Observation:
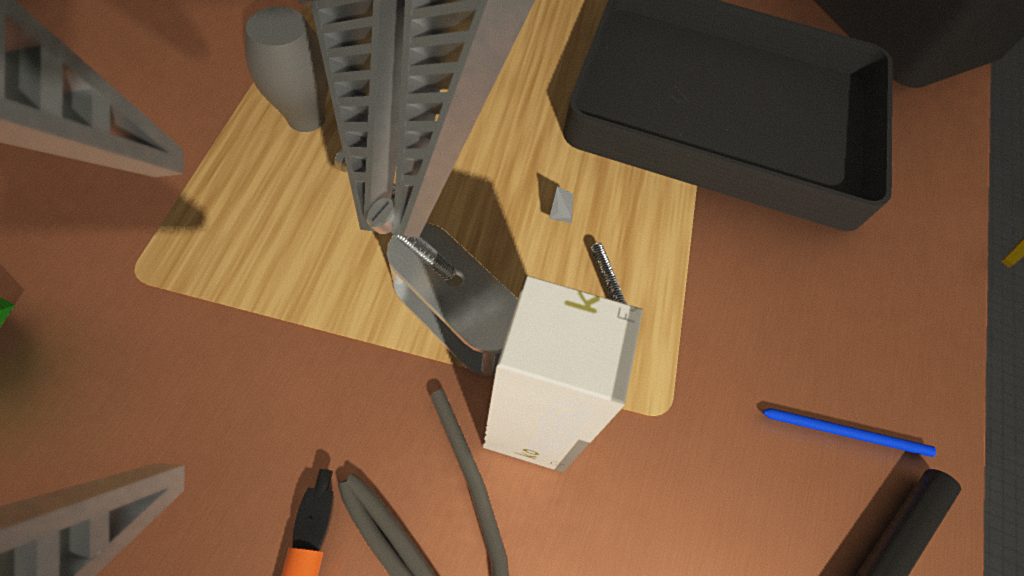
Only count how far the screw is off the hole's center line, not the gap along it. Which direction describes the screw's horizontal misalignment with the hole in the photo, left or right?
Left
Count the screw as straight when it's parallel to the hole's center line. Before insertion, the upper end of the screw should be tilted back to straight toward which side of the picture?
Right
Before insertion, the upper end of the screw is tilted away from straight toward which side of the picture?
Left
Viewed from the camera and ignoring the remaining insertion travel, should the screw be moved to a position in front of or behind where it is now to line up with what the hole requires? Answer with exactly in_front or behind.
behind
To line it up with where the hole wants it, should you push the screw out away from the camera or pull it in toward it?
Push out
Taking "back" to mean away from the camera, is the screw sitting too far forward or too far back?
too far forward
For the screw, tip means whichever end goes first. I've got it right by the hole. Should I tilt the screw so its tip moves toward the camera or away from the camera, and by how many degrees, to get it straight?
Tip away from the camera, 6°
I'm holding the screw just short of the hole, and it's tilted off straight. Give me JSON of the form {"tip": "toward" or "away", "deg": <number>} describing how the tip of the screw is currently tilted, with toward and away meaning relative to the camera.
{"tip": "toward", "deg": 6}
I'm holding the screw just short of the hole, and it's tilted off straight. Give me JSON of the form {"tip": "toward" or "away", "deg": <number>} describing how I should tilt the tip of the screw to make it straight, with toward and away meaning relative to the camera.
{"tip": "away", "deg": 6}
